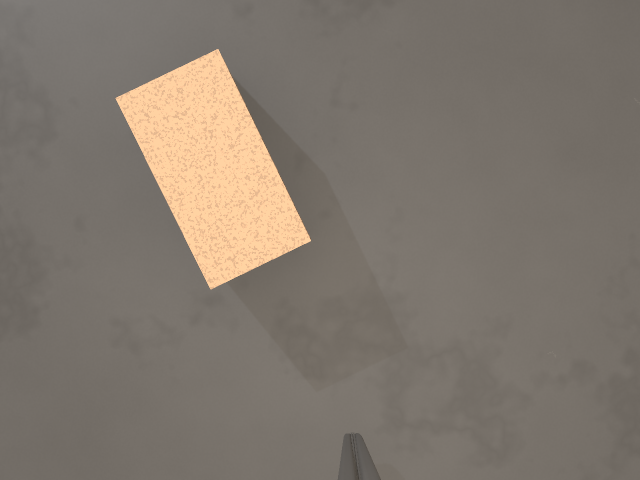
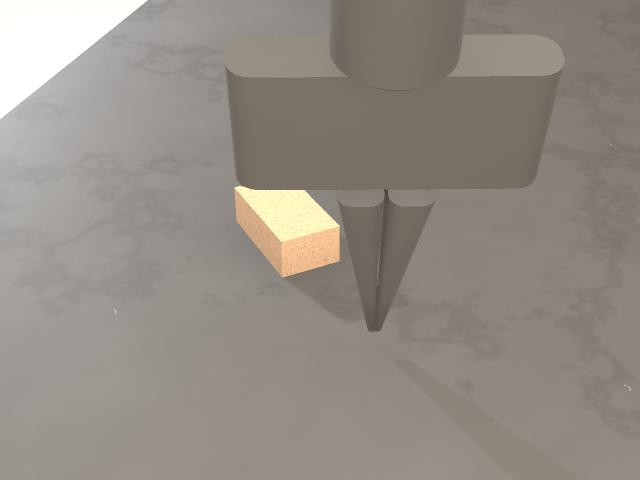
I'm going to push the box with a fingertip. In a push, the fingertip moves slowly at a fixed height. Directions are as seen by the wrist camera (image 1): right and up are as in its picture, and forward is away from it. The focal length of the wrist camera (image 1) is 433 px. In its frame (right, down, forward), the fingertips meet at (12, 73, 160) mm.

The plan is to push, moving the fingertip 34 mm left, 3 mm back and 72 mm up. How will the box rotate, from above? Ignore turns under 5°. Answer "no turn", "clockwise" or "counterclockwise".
no turn

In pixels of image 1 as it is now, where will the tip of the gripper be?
(259, 243)

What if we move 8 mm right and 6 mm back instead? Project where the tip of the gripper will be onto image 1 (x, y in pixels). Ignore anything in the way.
(376, 445)
